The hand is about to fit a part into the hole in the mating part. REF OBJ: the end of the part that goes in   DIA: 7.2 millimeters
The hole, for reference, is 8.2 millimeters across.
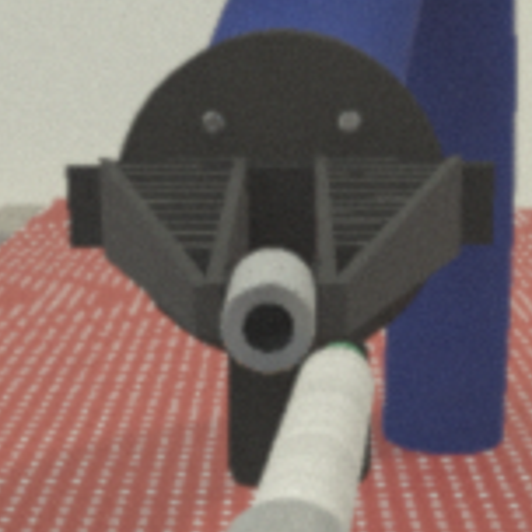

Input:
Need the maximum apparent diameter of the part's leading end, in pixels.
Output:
48
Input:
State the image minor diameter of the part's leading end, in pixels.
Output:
46
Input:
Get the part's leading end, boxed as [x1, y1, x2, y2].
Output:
[317, 342, 365, 388]
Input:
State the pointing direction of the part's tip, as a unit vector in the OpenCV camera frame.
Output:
[0.07, -0.23, 0.97]
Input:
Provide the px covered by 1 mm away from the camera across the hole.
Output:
6.2
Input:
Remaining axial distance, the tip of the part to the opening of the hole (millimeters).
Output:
Unclear from nearly end-on: roughly 0 to 20 mm. A side view would settle it.
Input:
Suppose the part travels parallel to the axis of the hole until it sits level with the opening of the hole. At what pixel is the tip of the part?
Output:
(340, 348)
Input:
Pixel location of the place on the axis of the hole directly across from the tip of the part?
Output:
(266, 343)
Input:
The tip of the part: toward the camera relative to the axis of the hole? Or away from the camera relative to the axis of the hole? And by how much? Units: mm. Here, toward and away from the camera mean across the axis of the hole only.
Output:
3.4 mm away
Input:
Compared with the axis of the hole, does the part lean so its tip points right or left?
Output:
Right
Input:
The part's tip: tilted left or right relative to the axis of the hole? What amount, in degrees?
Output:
6 deg right
